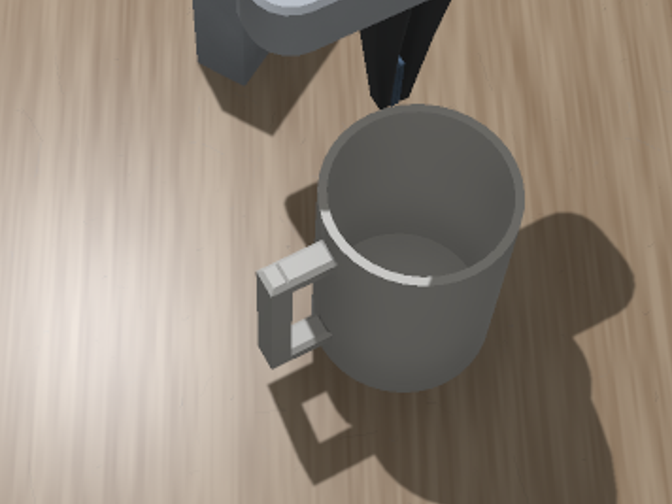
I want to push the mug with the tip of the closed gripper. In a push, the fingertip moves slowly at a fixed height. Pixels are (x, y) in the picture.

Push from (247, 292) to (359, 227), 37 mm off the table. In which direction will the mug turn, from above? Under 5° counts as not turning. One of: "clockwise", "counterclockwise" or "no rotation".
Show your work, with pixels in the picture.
In the picture, it goes mostly right.
The center of mass is at (395, 269). Projected to the push's height, it's at (393, 278).
The push's line passes above the center of mass.
Pushing right, above the center of mass, turns it clockwise.
Answer: clockwise
